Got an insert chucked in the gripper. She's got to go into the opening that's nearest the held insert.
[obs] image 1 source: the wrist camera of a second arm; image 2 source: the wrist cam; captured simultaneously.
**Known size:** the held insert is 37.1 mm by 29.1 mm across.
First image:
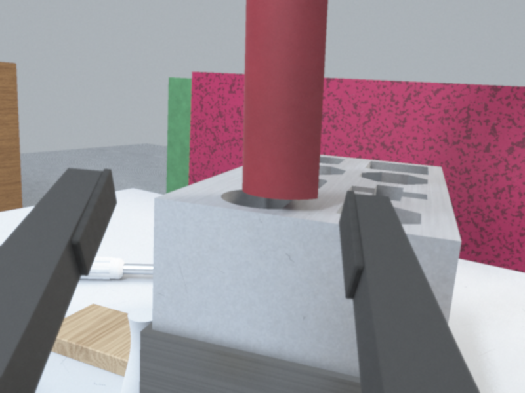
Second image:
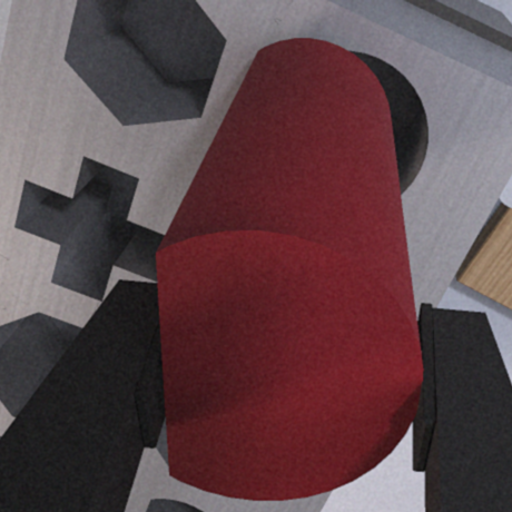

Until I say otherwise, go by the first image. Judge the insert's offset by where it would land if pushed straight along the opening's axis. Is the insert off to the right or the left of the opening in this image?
The right
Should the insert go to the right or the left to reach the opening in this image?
The left
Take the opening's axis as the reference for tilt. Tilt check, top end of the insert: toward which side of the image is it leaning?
Left
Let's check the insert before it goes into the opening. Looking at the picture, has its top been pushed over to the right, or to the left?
Left
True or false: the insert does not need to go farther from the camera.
False
